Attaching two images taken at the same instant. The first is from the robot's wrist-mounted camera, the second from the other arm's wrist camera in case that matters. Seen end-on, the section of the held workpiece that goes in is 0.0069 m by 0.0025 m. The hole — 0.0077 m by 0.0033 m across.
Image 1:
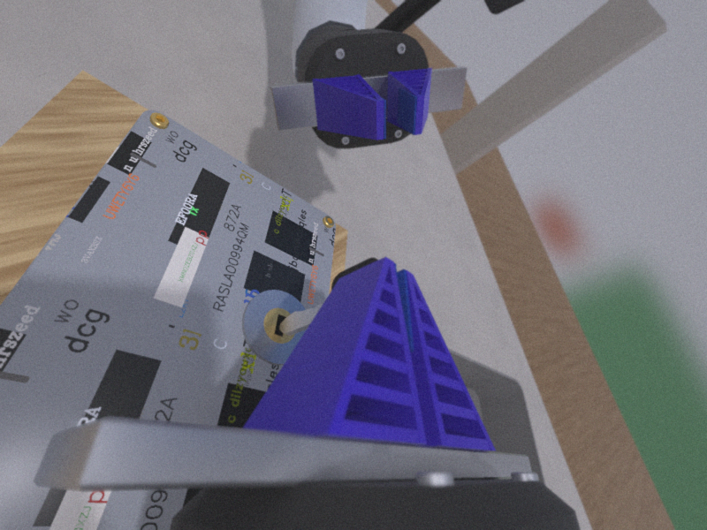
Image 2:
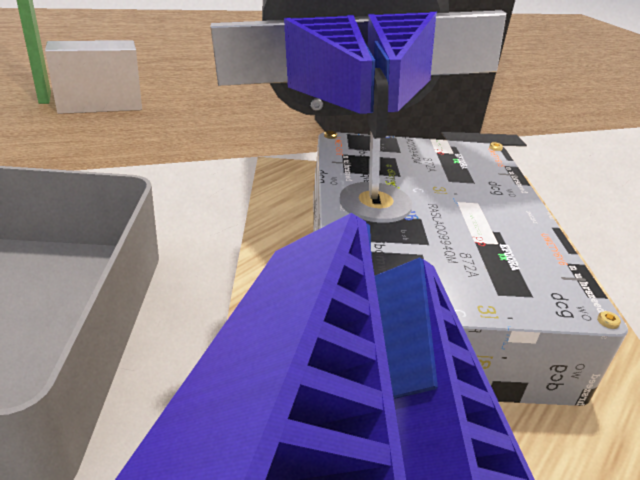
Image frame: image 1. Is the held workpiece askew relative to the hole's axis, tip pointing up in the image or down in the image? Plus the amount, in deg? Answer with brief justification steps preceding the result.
Tip at (282, 327)
10 mm back along its center line: (300, 320)
If it were straight, that would be at (298, 318)
The difference has a component of 2.2 px down in the image
At about 3.0 px/mm, that's 2.2 / 3.0 = 0.7 mm
Its tail end leans asin(0.7 / 10) = 4° that way, so its tip points up in the image
Answer: up, 4 degrees

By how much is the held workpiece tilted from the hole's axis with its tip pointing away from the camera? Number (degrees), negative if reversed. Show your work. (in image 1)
If it were straight, the held workpiece would be seen about 35° from end-on
It's seen about 40° from end-on
Its tail end leans 40 - 35 = 5° away from the camera, so its tip points towards the camera
Answer: -5
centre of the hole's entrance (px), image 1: (280, 325)
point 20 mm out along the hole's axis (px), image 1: (313, 306)
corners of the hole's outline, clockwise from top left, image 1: (278, 314), (286, 317), (282, 336), (274, 334)
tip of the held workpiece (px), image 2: (373, 197)
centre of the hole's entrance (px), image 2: (376, 199)
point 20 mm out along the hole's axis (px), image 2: (384, 149)
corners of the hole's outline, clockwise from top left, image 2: (370, 193), (379, 194), (381, 204), (372, 204)
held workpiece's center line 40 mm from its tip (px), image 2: (377, 91)
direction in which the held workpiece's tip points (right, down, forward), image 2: [0.02, 0.83, 0.56]
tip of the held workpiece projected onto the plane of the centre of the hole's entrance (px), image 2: (373, 198)
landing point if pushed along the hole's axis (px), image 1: (282, 327)
